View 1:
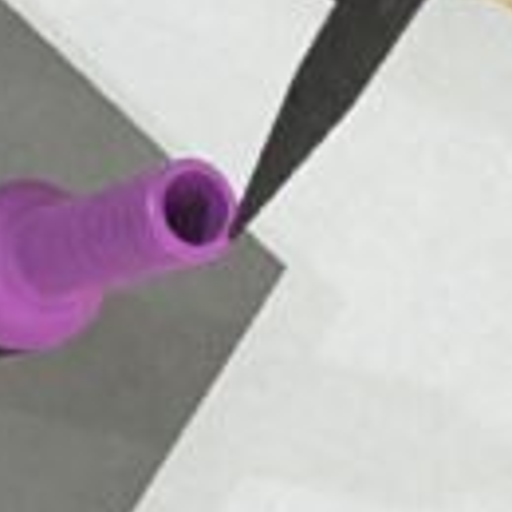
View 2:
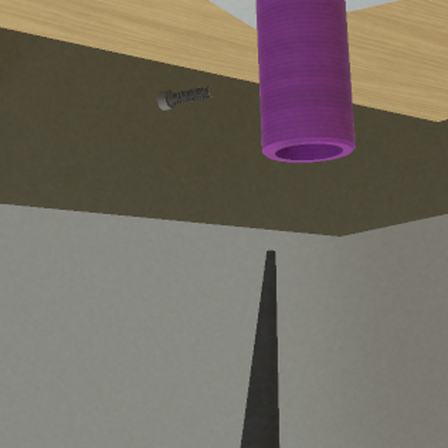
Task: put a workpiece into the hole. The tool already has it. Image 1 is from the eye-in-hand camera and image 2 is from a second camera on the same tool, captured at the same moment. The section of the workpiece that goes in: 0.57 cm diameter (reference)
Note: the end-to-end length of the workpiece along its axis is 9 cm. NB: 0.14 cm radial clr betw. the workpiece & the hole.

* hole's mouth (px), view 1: (195, 208)
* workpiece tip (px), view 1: (231, 236)
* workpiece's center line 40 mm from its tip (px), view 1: (339, 64)
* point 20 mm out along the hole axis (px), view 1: (292, 176)
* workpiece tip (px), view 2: (271, 252)
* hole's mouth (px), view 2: (309, 152)
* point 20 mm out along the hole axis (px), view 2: (318, 316)
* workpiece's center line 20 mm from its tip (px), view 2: (262, 412)
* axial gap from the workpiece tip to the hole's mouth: 11.9 mm
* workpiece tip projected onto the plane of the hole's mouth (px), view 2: (267, 158)
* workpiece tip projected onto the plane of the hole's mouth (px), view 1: (176, 252)

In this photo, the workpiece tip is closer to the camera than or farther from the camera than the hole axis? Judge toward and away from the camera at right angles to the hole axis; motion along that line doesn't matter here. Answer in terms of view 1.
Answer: closer

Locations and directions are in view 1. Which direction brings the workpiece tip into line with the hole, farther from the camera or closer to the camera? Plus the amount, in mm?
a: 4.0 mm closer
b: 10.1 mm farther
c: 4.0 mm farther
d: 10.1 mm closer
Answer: c

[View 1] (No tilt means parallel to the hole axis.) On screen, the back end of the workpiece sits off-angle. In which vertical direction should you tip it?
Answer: Down

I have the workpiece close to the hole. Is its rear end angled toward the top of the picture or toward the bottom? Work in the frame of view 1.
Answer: Top

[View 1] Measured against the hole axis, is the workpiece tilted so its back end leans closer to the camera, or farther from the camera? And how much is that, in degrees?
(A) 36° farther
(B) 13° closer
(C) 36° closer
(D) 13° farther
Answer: B

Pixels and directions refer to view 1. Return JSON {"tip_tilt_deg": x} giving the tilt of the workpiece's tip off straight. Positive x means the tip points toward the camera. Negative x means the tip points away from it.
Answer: {"tip_tilt_deg": -13}

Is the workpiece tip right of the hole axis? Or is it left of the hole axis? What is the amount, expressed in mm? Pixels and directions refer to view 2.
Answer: left, 5.3 mm

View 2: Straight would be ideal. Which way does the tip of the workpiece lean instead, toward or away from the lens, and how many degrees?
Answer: Away from the lens, 20°

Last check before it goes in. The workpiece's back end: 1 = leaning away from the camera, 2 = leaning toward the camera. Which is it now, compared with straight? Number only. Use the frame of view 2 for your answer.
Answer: 2

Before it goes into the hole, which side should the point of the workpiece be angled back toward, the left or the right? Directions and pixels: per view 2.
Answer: It should be angled back toward the left.

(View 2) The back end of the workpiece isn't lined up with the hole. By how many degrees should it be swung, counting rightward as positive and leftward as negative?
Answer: +5°
